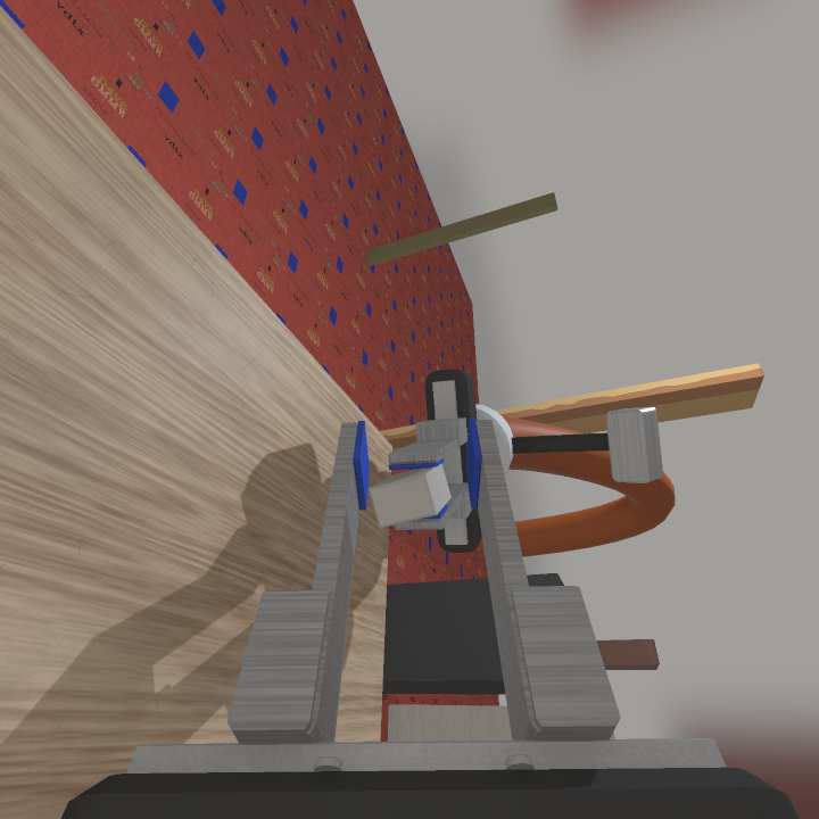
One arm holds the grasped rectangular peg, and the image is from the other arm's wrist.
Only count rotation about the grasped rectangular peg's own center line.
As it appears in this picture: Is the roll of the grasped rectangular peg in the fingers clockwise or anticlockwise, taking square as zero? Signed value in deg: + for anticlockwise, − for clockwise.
+11
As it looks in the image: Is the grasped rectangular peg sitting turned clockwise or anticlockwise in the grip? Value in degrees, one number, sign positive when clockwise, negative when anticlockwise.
-11
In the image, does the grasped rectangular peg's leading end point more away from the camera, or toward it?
Toward
